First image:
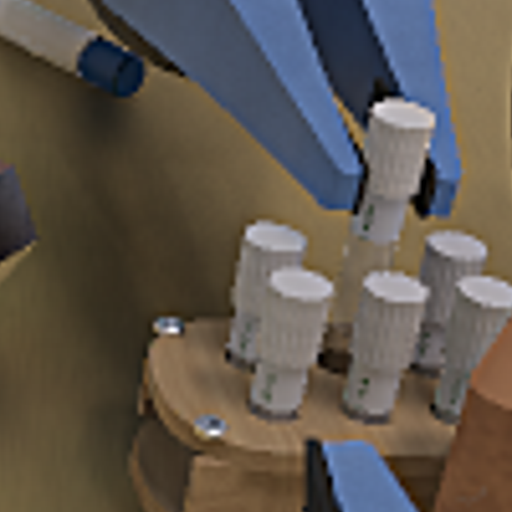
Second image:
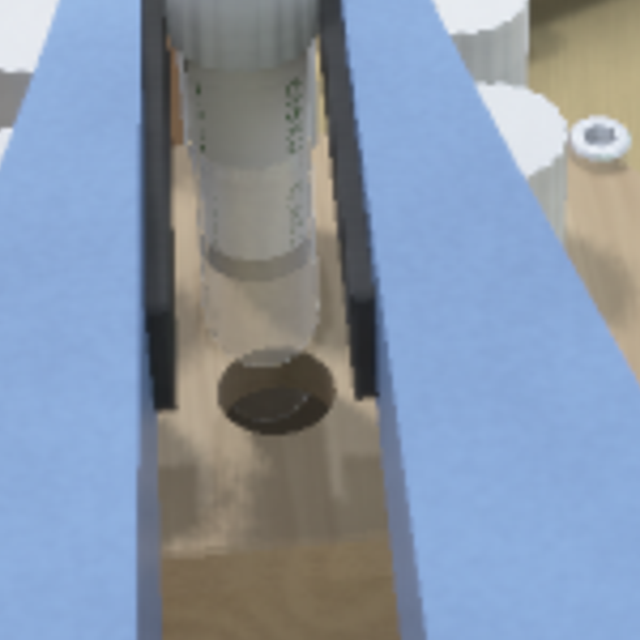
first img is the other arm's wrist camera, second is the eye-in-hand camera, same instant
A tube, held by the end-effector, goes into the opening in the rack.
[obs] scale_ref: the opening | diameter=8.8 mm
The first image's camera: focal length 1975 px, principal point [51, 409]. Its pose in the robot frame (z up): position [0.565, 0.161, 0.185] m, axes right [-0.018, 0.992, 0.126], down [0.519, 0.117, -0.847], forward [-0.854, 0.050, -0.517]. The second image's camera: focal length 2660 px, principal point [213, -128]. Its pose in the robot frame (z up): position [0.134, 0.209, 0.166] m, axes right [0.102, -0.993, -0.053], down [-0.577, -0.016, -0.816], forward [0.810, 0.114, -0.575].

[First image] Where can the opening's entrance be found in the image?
[339, 362]
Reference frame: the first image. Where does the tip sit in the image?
[348, 334]
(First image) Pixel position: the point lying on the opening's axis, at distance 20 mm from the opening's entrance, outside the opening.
[363, 259]
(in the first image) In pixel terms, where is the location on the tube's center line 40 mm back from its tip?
[402, 122]
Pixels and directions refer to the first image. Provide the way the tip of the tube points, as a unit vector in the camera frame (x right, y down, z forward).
[-0.13, 0.83, 0.55]
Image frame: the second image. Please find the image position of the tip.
[264, 350]
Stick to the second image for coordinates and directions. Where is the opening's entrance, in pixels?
[276, 390]
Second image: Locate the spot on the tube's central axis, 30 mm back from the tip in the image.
[243, 13]
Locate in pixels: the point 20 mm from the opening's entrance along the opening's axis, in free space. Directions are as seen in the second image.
[264, 186]
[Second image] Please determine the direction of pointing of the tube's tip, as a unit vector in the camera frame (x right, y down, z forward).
[0.06, 0.84, 0.54]
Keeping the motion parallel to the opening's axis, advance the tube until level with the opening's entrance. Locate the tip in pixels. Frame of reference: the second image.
[267, 400]
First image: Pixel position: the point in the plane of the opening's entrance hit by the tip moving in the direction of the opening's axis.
[342, 359]
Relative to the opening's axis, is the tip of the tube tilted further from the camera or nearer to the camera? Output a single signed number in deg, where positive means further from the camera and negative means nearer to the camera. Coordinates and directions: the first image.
+2
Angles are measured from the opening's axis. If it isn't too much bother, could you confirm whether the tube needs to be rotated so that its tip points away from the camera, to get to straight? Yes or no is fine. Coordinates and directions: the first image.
No
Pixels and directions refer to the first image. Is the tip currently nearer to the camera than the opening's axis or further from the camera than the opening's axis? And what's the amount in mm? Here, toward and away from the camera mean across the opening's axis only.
further, 1.1 mm
